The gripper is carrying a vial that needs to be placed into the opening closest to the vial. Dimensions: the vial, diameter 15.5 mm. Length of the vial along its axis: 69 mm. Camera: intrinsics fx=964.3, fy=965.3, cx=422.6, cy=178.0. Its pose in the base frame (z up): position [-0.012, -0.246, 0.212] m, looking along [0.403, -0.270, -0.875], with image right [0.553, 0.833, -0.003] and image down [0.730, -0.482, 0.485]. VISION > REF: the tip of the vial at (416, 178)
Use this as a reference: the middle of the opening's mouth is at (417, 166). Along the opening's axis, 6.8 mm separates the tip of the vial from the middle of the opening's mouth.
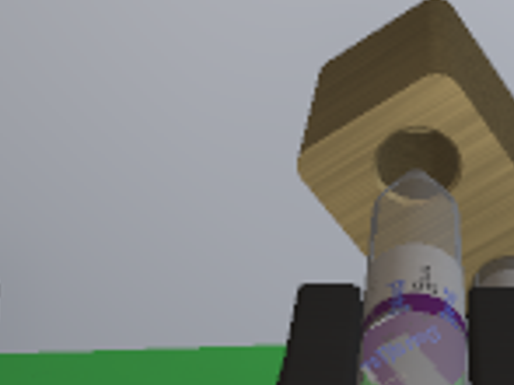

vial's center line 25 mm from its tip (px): (415, 251)
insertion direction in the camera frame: [0.00, -0.49, 0.87]
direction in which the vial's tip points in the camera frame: [0.00, -0.49, 0.87]
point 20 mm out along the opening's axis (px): (416, 219)
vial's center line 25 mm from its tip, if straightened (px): (414, 250)
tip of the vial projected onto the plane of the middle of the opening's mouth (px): (416, 161)

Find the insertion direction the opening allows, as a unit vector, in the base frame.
[0.00, 0.00, -1.00]

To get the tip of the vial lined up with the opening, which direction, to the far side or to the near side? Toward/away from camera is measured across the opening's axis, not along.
far side

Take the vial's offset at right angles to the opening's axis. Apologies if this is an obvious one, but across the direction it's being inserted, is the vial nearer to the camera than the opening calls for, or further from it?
nearer

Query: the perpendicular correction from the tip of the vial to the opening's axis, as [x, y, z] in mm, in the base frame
[1.1, -0.5, 0.0]
